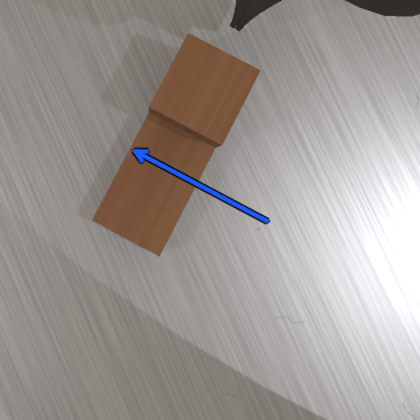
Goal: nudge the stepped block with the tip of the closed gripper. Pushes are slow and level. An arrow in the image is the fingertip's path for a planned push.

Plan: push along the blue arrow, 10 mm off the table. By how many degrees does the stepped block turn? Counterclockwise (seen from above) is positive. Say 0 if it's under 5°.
-41
